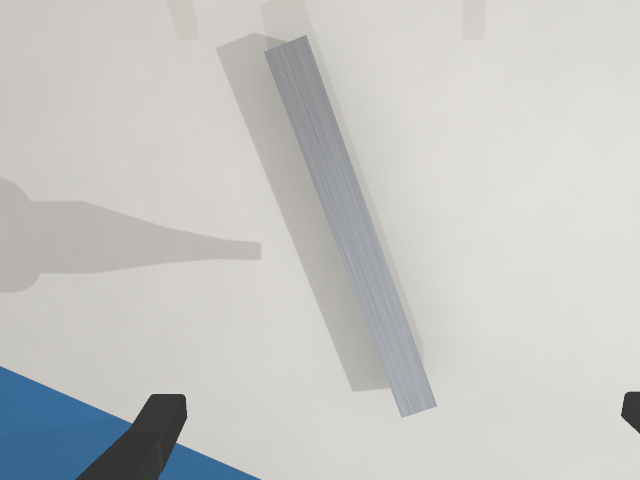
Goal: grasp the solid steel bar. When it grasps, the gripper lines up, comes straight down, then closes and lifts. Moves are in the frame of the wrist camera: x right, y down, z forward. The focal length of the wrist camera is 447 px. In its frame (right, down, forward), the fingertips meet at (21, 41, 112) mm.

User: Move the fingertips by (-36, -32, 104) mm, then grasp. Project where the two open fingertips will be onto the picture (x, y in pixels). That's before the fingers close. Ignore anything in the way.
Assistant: (176, 260) and (402, 259)

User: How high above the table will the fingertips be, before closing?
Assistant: 18 mm

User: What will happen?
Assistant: It's held firmly, and lifts cleanly.
